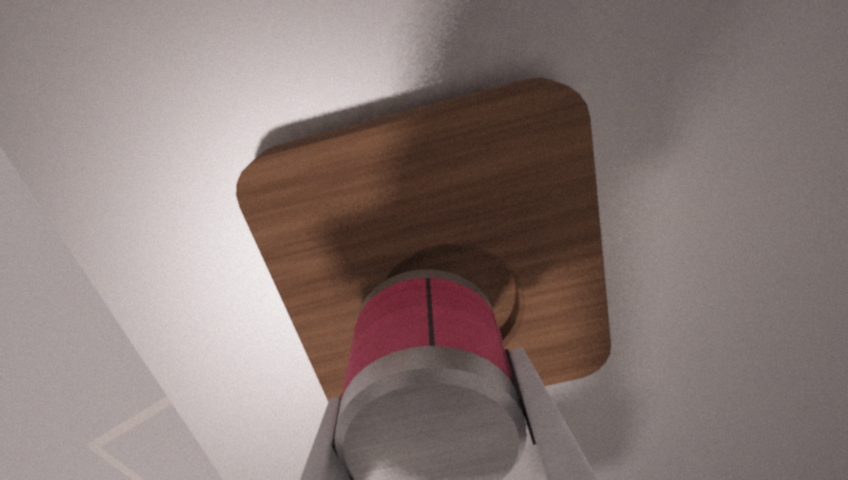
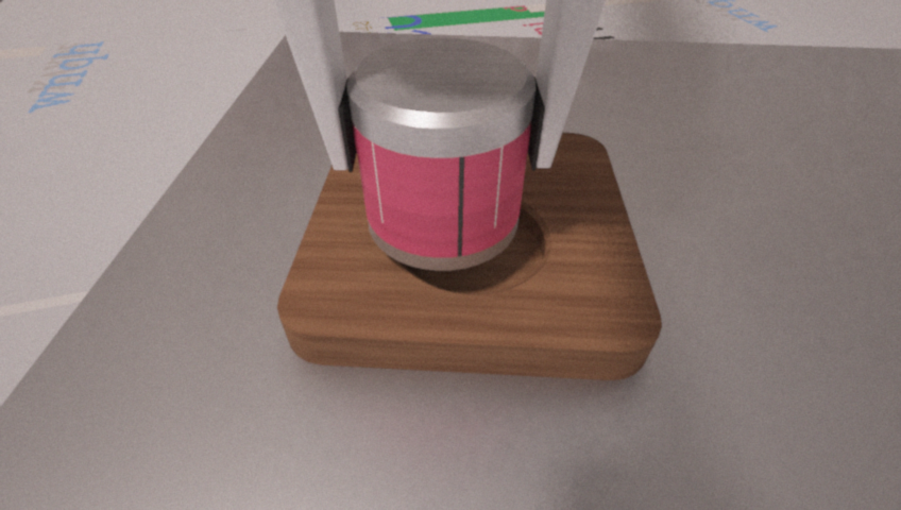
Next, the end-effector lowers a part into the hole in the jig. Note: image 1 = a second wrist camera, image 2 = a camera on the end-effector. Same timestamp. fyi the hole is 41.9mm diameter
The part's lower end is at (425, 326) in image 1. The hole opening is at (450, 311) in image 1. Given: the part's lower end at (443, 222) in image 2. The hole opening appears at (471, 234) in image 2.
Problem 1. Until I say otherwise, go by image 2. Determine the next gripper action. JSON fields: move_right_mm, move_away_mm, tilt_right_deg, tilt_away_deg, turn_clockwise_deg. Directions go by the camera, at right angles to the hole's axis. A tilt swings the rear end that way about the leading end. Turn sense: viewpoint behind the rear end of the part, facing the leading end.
{"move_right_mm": 7.9, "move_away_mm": 0.2, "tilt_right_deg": 1, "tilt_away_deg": 0, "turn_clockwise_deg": 0}
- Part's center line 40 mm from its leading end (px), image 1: (431, 440)
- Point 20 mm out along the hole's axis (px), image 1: (457, 354)
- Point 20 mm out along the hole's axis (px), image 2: (474, 175)
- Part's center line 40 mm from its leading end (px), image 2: (441, 81)
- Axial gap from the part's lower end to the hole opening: 4.4 mm
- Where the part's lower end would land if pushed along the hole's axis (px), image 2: (443, 234)
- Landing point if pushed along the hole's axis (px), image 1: (425, 317)

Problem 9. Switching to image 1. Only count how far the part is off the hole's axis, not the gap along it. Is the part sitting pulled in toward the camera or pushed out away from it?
Pushed out away from the camera, 1.5 mm.

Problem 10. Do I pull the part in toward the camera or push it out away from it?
Pull it in toward the camera, 1.5 mm.
